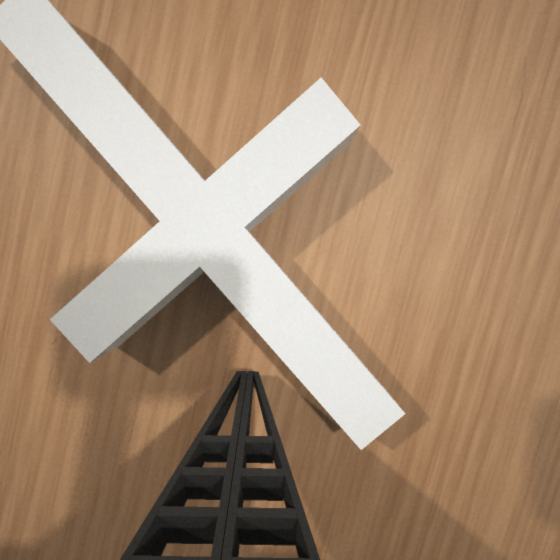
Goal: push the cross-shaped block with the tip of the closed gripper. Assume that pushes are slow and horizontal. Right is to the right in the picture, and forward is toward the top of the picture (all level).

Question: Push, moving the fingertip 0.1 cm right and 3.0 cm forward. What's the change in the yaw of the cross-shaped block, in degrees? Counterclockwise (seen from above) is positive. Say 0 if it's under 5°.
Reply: 8
